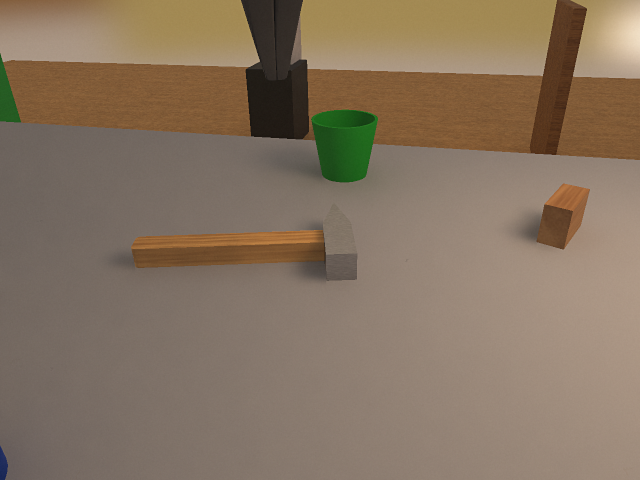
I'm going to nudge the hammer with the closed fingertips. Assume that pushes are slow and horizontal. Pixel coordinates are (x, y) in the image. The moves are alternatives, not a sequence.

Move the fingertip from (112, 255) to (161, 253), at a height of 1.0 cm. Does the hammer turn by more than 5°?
No.

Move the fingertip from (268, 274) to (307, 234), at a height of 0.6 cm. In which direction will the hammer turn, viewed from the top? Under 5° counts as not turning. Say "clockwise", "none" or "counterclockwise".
clockwise

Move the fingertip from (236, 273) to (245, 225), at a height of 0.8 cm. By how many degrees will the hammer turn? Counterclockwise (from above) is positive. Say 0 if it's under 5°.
-39

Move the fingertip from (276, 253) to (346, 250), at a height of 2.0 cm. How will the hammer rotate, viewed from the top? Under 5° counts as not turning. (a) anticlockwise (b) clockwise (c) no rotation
a

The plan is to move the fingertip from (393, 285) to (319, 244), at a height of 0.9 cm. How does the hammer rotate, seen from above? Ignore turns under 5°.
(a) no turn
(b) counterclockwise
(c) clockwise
c

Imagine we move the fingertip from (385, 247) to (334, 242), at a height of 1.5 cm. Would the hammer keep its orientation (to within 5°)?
Yes.

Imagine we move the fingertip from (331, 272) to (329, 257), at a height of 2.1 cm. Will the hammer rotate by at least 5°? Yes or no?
No
